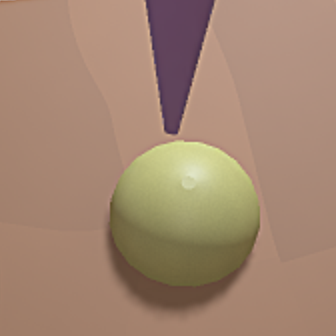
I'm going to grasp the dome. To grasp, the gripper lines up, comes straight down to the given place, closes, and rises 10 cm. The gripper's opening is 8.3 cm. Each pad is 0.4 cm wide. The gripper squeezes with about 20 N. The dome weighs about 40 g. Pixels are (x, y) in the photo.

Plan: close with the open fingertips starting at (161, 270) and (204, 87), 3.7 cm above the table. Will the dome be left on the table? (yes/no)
yes
